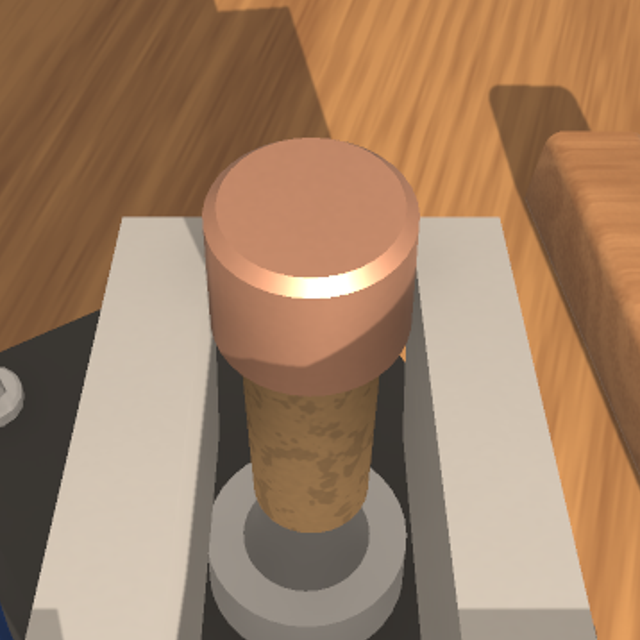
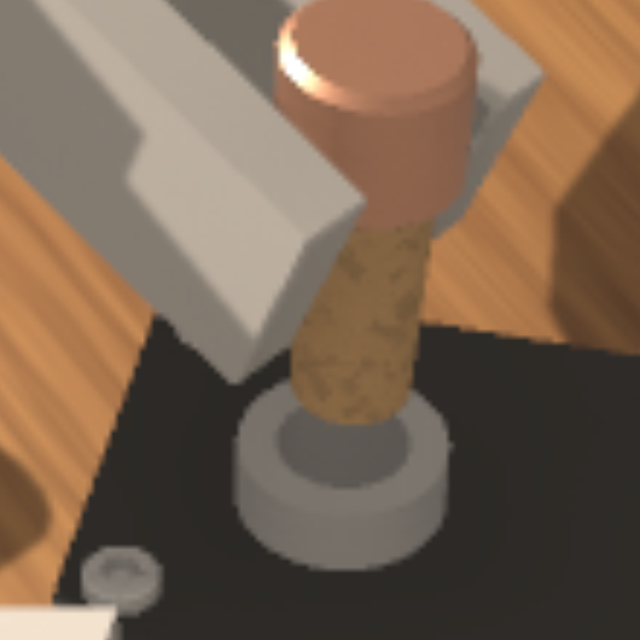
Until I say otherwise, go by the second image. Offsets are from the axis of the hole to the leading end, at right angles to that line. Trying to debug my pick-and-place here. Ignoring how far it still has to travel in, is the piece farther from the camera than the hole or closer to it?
Closer
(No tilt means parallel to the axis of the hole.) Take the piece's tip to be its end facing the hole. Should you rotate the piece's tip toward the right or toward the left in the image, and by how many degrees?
Toward the right, 2°
